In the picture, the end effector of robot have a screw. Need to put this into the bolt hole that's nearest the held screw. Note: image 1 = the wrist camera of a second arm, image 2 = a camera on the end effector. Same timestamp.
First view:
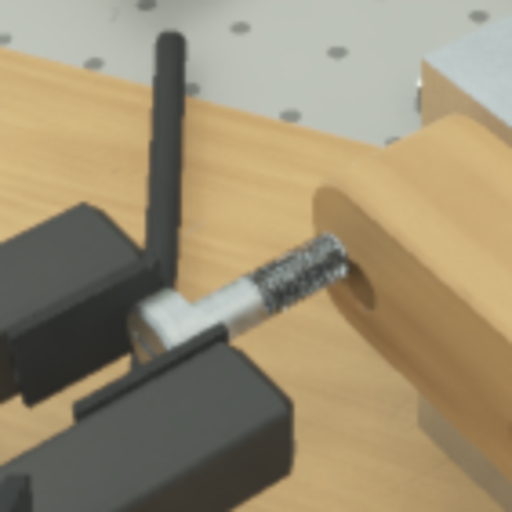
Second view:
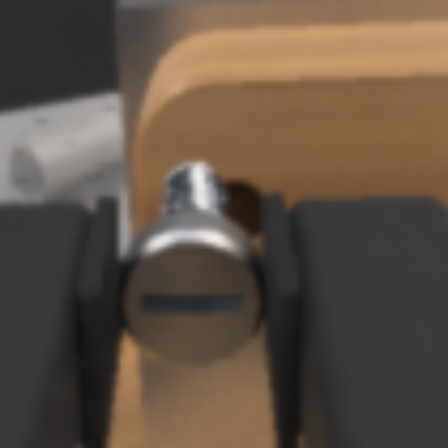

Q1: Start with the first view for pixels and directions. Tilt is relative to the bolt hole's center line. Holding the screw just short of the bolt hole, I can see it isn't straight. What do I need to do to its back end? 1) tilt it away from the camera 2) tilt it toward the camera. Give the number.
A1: 1
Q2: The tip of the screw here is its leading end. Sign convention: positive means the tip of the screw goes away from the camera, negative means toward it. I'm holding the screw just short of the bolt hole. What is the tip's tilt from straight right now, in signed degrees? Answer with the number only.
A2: 2
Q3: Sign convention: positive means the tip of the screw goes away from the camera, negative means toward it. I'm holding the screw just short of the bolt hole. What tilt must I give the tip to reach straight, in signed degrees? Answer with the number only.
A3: -2
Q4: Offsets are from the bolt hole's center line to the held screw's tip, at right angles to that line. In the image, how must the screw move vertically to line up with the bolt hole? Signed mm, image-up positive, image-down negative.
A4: -4.5 mm
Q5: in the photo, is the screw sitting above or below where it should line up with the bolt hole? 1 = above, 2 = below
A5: 1
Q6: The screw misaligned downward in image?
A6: No
